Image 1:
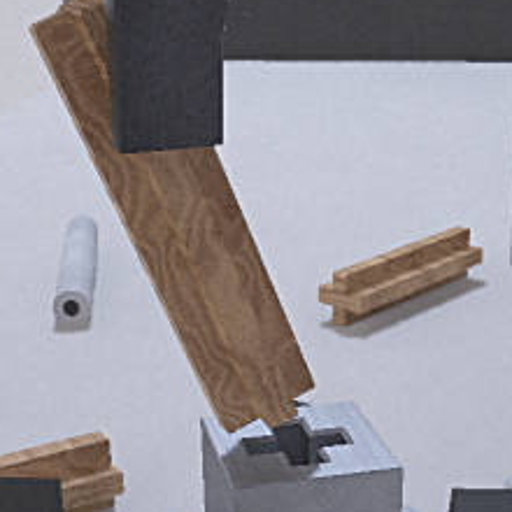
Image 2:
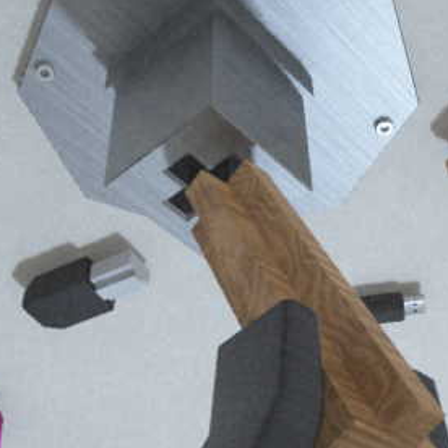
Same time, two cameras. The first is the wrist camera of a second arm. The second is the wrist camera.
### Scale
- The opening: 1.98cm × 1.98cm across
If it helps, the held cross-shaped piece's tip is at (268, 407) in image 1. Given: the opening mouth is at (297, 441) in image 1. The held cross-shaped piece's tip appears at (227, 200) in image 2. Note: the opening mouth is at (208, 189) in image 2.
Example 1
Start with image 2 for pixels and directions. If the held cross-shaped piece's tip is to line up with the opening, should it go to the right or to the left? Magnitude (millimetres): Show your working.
Leading end at (227, 200), opening at (208, 189)
Gap along the axis ≈ 8.2 mm
Pushed straight in, it lands at (227, 174)
Its miss has a component of 18.7 px to the right
Scale that way ≈ 4.52 px/mm
Offset = 18.7 / 4.52 = 4.1 mm
Final answer: 4.1 mm left

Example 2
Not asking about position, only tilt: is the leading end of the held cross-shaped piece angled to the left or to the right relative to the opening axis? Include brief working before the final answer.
Leading end at (227, 200)
50 mm back along its center line: (312, 336)
If it were straight, that would be at (230, 394)
The difference has a component of 80.4 px to the right
At about 5.82 px/mm, that's 80.4 / 5.82 = 13.8 mm
Its back end leans asin(13.8 / 50) = 16° that way, so its leading end points to the left
Final answer: Left

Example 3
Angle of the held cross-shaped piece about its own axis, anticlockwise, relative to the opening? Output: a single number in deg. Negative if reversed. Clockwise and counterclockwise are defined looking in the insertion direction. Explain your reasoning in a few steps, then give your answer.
Across its leading end, its midline runs from (202, 232) to (253, 166)
Matched to the opening, that would run from (198, 230) to (257, 169)
So it's rolled about 7° anticlockwise
Final answer: 7

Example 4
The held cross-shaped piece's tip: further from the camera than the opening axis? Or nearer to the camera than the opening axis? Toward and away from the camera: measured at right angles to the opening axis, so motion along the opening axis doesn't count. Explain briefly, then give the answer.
Image 2: leading end at (227, 200), opening at (208, 189)
Image 1: leading end at (268, 407), opening at (297, 441)
Let g be the gap along the axis, d the offset away from image 2's camera, and s the offset to the right in image 2
s ≈ 4.1 mm
In image 2 it looks 2.3 mm out along the axis: 0.67 g + 0.74 d - 0.01 s = 2.3
In image 1 it looks 6.6 mm out along the axis: 0.9 g + 0.38 d + 0.2 s = 6.6
Solving: g = 8.2 mm, d = -4.3 mm
Final answer: Nearer

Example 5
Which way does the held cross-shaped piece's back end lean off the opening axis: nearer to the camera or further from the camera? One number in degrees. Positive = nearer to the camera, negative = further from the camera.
14

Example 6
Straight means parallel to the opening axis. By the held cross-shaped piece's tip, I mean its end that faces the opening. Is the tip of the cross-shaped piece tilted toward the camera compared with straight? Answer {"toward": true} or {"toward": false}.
{"toward": false}

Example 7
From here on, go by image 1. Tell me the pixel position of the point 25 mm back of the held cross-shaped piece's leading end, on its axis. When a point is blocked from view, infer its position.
(217, 295)

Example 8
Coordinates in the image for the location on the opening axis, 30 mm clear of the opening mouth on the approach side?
(296, 295)

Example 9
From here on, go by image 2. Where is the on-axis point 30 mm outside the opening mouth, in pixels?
(207, 290)

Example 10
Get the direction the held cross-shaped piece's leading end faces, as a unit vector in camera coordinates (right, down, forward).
[-0.27, -0.52, 0.81]

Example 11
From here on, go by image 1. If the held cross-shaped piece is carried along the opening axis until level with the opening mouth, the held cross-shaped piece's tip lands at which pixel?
(268, 445)

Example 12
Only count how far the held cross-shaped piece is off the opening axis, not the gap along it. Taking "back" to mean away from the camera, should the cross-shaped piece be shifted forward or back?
back
